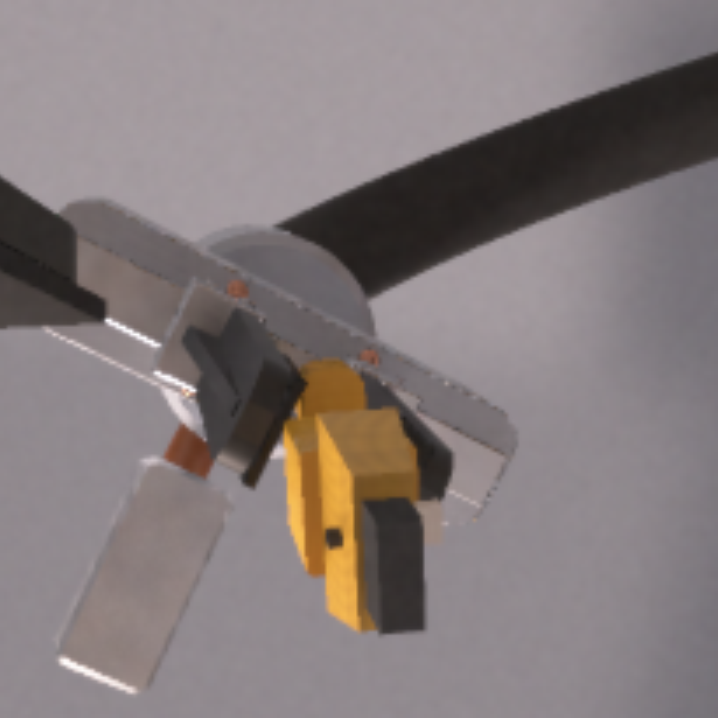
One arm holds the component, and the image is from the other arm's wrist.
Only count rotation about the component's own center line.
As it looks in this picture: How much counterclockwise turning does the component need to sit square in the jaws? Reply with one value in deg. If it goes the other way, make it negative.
-30

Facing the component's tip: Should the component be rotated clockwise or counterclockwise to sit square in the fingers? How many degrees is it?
30 deg clockwise

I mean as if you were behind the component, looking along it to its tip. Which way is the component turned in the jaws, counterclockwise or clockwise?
clockwise
